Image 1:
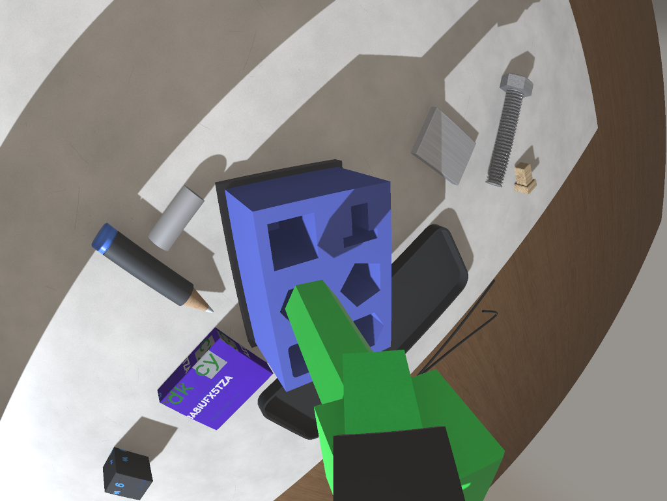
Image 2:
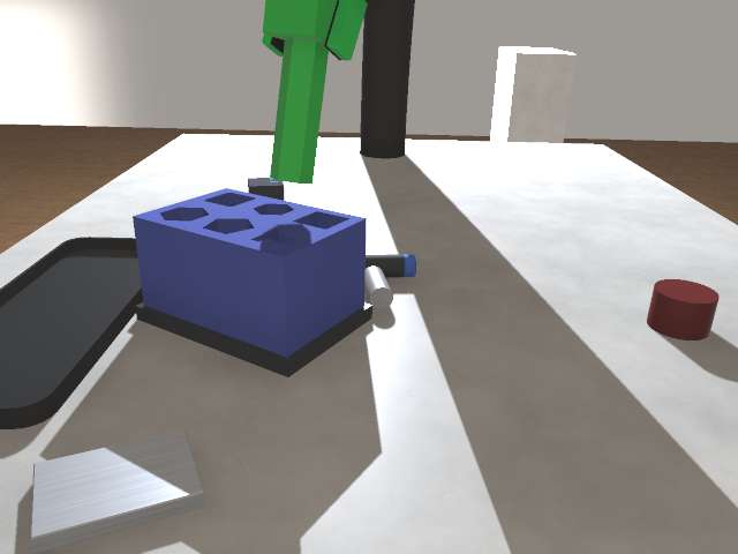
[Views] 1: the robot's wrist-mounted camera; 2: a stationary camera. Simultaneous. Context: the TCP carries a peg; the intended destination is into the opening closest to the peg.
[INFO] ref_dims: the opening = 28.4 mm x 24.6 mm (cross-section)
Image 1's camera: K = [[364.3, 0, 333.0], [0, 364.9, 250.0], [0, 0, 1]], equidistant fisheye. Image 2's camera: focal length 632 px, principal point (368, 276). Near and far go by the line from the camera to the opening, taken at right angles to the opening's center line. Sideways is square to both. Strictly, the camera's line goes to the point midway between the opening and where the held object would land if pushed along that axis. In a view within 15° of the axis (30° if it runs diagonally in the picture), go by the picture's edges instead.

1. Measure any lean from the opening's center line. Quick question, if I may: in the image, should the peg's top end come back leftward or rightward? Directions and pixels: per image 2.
It should come back 8.2° leftward.
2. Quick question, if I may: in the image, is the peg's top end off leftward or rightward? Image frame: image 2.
It is off 8.2° rightward.
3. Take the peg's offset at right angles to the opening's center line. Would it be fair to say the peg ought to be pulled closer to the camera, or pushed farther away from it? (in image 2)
pushed
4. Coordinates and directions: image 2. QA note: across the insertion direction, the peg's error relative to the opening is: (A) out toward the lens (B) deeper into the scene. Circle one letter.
A
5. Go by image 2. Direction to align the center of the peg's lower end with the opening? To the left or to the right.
Left
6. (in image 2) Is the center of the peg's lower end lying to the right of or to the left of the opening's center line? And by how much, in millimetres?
Right, 12.1 mm
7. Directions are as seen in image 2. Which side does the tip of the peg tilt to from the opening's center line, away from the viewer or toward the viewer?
Toward
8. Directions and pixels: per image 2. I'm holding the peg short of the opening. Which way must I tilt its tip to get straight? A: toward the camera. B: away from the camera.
B
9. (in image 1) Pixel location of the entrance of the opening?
(302, 304)
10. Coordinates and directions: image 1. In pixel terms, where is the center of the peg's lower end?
(311, 303)
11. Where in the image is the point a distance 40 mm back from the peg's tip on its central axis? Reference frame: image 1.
(334, 348)
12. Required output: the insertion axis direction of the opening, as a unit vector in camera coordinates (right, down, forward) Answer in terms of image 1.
[-0.49, -0.33, 0.81]
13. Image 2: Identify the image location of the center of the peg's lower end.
(291, 180)
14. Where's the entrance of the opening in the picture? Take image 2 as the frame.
(273, 209)
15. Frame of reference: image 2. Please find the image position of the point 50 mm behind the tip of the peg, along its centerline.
(300, 102)
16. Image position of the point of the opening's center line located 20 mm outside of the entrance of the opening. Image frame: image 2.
(272, 180)
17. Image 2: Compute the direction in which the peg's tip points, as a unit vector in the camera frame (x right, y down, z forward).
[-0.14, 0.96, 0.23]
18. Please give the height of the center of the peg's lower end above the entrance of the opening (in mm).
21.4 mm
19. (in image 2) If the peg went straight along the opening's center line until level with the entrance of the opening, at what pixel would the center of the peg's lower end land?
(291, 211)
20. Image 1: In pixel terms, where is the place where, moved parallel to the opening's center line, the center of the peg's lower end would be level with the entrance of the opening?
(294, 286)
